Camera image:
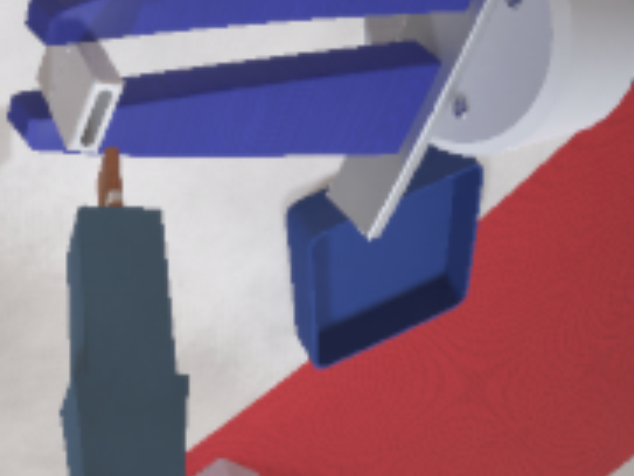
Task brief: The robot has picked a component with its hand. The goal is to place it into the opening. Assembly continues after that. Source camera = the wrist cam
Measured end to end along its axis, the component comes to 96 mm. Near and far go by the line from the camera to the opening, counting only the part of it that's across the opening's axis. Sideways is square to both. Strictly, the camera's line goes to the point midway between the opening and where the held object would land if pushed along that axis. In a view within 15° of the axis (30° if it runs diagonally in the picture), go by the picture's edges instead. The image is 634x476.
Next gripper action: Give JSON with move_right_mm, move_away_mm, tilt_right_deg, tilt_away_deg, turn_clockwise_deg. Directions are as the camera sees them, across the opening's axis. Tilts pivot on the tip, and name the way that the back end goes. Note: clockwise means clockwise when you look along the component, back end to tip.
{"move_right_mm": 1.7, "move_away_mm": -2.1, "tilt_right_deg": 17, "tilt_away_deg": -12, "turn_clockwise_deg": 15}
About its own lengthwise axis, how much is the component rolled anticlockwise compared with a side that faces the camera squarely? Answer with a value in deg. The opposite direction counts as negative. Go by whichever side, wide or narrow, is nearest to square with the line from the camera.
-11
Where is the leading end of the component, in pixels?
(107, 165)
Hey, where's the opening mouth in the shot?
(96, 118)
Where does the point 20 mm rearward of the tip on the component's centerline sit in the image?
(115, 277)
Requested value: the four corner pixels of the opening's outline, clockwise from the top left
(99, 89), (114, 91), (92, 146), (77, 145)
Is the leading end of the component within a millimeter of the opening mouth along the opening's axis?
No
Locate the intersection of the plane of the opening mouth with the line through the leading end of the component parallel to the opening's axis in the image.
(91, 131)
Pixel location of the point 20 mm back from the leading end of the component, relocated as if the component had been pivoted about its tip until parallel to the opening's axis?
(146, 250)
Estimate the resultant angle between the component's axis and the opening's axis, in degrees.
21
